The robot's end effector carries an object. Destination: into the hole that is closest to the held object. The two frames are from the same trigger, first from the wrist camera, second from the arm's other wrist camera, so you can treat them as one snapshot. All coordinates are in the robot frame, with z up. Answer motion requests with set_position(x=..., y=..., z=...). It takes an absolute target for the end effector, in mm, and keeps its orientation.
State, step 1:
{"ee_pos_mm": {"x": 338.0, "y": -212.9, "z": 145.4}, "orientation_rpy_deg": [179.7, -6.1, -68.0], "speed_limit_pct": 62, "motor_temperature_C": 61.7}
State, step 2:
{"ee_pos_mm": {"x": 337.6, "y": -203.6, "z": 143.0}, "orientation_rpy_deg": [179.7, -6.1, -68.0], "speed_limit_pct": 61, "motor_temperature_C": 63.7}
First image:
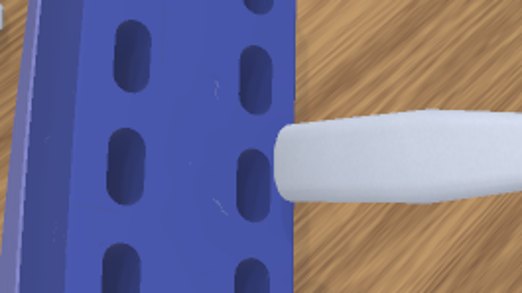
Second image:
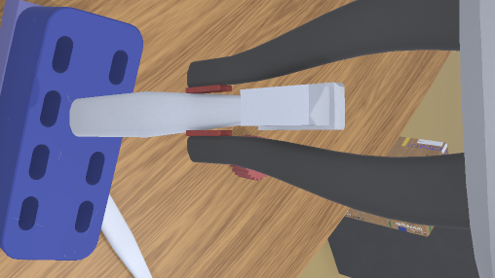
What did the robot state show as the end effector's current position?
{"x": 337.6, "y": -203.6, "z": 143.0}
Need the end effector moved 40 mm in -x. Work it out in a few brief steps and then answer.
Now at {"x": 337.6, "y": -203.6, "z": 143.0}
Move by {"x": -40.0, "y": 0.0, "z": 0.0}
x: 337.6 - 40.0 = 297.6
y: -203.6 + 0.0 = -203.6
z: 143.0 + 0.0 = 143.0
Final answer: set_position(x=297.6, y=-203.6, z=143.0)
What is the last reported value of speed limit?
61%
